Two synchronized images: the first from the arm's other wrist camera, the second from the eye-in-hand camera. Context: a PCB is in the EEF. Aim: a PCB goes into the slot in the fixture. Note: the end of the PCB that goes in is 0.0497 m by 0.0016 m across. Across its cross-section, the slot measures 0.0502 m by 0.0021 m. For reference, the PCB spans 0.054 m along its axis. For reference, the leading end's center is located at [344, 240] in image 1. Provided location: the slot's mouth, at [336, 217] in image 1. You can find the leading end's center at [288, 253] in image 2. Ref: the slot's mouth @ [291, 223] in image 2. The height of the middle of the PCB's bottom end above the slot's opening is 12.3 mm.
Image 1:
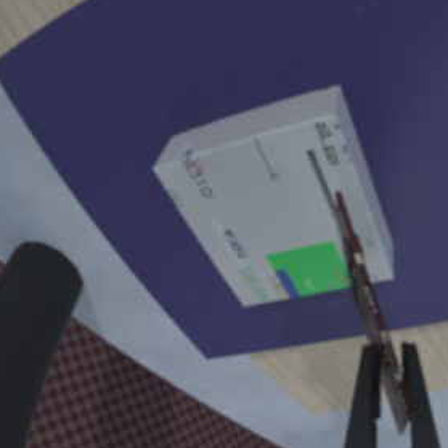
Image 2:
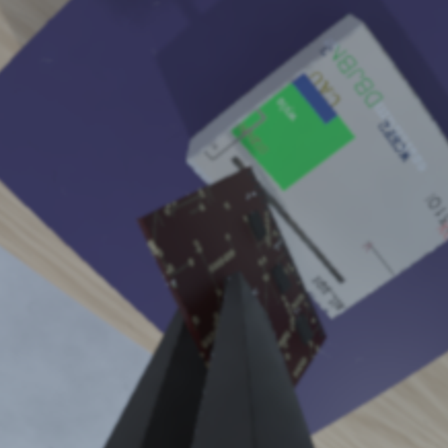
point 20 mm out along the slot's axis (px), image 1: [332, 263]
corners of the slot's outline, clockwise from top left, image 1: [305, 151], [312, 149], [362, 271], [357, 272]
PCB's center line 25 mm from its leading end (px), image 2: [253, 286]
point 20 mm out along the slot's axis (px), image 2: [299, 258]
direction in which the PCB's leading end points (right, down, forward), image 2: [0.40, -0.32, 0.86]
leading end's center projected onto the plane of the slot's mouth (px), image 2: [284, 232]
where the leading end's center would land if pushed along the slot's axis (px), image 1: [346, 212]

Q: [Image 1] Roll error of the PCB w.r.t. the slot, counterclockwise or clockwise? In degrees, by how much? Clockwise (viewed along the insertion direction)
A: 11.4° clockwise

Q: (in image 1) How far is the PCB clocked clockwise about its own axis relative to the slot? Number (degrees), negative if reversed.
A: 11.4

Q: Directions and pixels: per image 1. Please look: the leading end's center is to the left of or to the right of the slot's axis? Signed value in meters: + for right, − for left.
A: 0.003

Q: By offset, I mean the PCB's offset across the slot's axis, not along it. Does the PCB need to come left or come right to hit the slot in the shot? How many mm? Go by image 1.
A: Left, 3 mm

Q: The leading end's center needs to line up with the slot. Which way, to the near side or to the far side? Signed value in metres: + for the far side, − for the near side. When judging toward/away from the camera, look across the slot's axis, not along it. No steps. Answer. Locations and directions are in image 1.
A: 0.002

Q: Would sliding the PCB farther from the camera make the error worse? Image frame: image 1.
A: No

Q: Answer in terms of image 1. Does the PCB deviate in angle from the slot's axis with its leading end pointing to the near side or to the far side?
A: near side

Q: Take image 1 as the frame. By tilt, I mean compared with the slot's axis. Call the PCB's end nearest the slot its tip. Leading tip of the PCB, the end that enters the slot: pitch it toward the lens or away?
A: Away

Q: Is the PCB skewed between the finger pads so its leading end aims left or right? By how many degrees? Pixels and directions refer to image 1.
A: 15.8° left

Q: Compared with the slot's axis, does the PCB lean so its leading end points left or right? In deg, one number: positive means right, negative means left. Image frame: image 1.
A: -19.0

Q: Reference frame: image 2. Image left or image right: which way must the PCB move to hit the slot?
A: Image right

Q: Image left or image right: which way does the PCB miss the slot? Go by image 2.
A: Image left

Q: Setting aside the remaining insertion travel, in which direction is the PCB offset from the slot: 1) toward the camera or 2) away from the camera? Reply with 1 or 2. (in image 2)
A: 2

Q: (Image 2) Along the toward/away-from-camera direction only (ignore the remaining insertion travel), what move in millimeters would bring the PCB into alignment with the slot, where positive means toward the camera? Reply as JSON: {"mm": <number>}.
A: {"mm": 2}
